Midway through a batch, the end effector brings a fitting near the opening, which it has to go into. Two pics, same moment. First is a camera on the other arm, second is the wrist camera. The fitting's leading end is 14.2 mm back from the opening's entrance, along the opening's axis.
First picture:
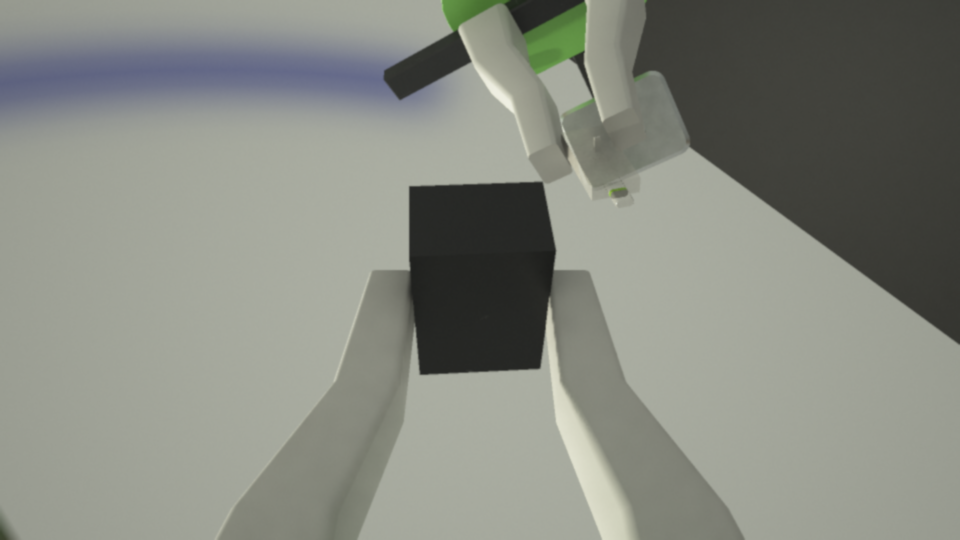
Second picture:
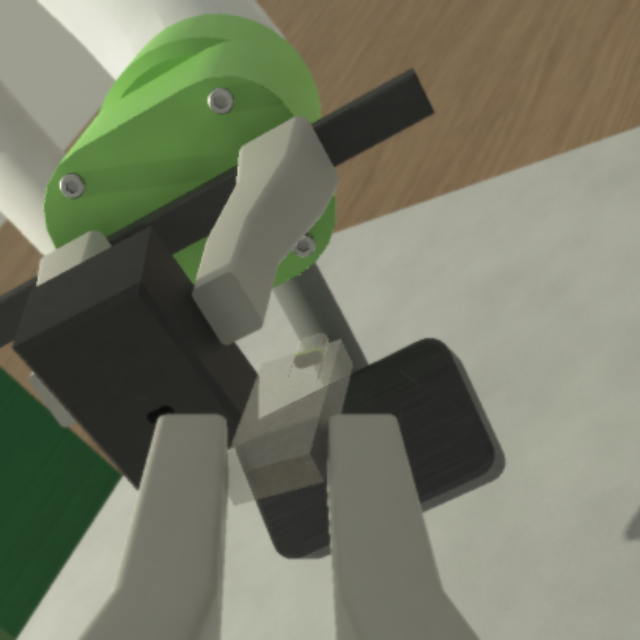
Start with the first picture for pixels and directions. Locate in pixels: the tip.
x=625, y=203

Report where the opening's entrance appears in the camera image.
x=481, y=228

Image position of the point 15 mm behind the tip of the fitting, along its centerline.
x=600, y=164

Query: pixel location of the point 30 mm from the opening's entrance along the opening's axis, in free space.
x=471, y=121

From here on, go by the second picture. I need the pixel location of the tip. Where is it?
x=314, y=341

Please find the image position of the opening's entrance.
x=160, y=414

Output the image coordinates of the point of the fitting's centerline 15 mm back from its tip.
x=292, y=410

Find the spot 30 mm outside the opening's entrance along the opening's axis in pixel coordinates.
x=140, y=570

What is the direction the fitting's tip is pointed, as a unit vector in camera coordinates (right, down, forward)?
[0.16, -0.55, 0.82]

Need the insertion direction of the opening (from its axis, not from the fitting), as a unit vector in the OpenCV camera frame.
[-0.02, -0.62, 0.78]

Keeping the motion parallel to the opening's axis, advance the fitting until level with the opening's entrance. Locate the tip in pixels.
x=311, y=279

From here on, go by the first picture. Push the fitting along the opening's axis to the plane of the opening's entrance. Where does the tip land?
x=641, y=257

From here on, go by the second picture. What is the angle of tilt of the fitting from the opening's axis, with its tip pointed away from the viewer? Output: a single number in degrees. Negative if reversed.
4

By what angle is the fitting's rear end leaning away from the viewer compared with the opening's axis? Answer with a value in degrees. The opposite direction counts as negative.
-4

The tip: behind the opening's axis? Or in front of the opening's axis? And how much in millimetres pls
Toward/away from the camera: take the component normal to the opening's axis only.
in front, 23.3 mm

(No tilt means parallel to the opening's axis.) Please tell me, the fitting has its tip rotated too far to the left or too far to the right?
Too far to the right.

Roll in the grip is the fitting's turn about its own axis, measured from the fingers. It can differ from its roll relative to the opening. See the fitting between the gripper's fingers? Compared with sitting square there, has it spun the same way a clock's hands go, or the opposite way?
It has spun the opposite way to a clock's hands, by 25°.

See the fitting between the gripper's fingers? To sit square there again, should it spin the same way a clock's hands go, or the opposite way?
It should spin the same way as a clock's hands, by 25°.
